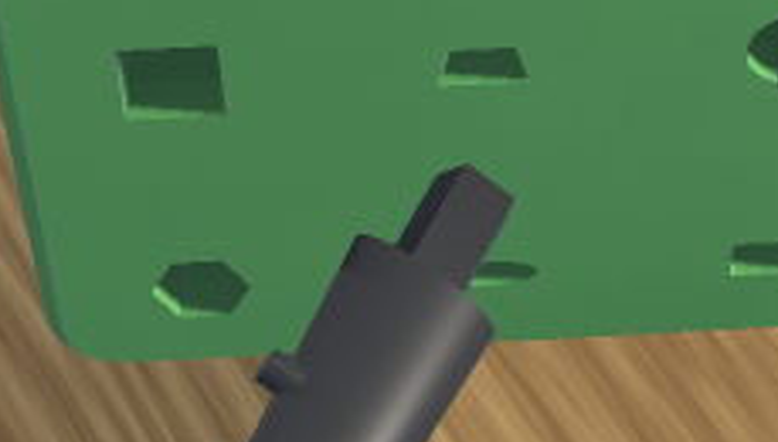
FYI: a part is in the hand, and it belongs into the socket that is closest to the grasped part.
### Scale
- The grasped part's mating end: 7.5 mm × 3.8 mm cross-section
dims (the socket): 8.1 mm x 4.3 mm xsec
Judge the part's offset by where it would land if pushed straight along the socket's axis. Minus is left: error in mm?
-0.9 mm

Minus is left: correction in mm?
0.9 mm

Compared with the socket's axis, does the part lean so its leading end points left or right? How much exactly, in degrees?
27° right

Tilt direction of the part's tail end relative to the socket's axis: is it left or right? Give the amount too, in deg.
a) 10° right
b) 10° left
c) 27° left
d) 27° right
c

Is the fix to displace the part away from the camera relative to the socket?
No

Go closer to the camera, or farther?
Closer.

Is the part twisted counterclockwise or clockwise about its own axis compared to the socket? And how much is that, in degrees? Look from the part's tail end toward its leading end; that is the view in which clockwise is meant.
31° clockwise

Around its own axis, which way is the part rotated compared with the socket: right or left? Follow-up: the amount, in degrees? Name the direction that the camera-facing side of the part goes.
31° right
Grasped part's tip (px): (481, 188)
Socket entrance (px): (482, 66)
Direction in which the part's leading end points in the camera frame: [0.41, -0.71, 0.57]
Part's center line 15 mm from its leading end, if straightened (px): (491, 321)
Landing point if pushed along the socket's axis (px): (474, 93)
